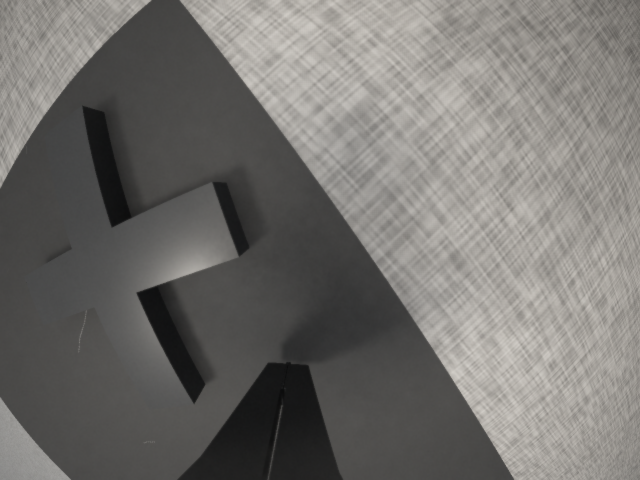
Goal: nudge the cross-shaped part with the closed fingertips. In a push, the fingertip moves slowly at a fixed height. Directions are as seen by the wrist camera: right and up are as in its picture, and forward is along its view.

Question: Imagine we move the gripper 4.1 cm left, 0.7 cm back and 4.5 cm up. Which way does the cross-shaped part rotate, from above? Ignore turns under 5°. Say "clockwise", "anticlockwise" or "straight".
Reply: anticlockwise

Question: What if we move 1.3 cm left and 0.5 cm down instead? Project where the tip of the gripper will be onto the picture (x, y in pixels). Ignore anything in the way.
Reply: (254, 380)
